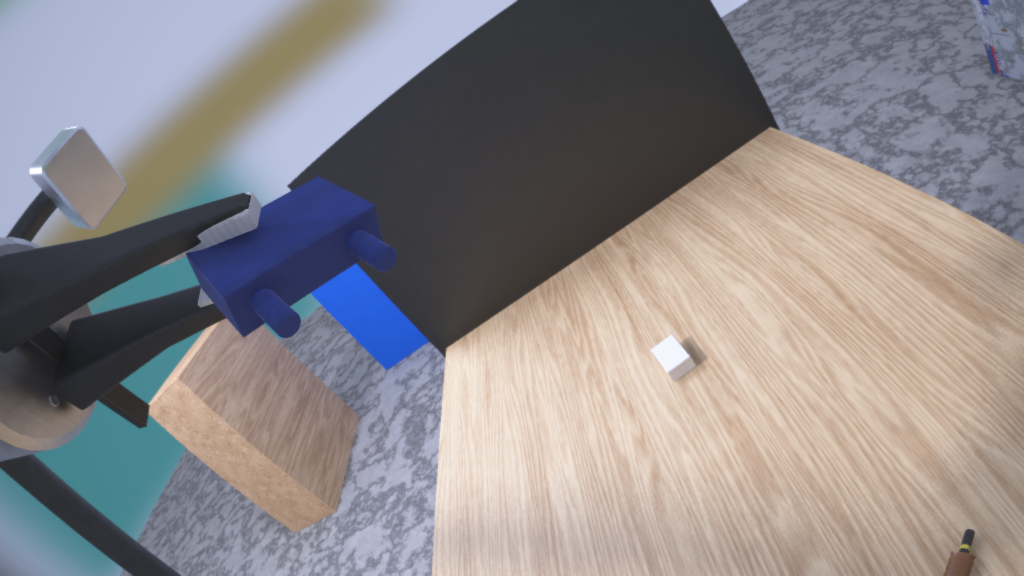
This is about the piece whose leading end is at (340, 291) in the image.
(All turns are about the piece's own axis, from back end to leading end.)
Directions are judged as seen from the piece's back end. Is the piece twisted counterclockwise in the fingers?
yes

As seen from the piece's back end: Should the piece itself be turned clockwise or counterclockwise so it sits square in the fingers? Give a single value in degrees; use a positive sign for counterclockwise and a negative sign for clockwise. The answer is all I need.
-15

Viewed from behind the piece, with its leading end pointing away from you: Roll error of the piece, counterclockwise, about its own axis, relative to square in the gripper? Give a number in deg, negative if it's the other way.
15

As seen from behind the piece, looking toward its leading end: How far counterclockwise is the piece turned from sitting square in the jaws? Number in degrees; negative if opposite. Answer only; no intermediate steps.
15
